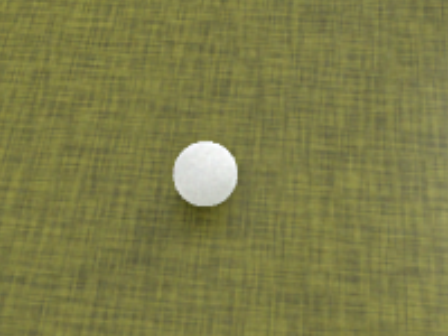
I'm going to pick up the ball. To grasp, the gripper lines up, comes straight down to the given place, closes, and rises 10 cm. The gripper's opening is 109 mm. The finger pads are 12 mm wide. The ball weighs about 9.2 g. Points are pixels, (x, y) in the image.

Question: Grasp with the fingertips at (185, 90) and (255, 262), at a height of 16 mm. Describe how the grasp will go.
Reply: It's held firmly, and lifts cleanly.
